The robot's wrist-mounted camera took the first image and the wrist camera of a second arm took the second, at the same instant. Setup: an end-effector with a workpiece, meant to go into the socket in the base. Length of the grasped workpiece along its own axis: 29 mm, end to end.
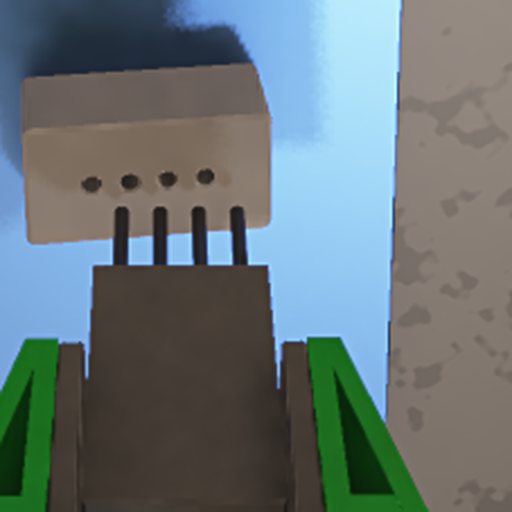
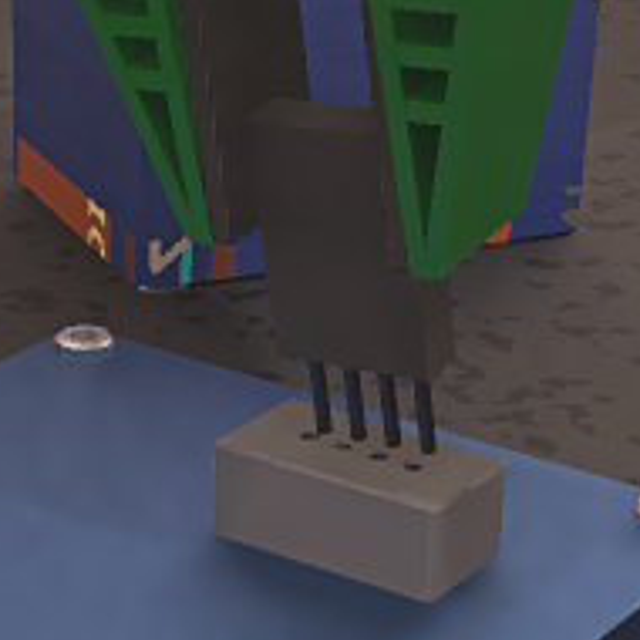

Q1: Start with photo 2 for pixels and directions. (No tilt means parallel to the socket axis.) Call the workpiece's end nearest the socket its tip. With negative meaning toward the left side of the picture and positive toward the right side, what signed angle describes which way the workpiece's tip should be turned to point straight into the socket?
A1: -9°
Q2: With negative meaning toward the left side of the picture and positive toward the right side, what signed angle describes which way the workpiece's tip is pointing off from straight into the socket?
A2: +9°
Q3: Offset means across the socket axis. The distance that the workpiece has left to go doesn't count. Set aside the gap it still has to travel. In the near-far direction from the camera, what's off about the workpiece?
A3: It's too near the camera.
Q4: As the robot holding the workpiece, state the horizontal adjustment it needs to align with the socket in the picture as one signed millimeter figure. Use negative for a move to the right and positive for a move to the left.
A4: +1 mm
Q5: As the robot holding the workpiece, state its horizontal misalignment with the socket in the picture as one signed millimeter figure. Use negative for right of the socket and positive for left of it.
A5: -1 mm
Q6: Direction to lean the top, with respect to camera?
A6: Away from the camera.
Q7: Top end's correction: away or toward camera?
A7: away
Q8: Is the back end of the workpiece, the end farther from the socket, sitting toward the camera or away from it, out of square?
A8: Toward the camera
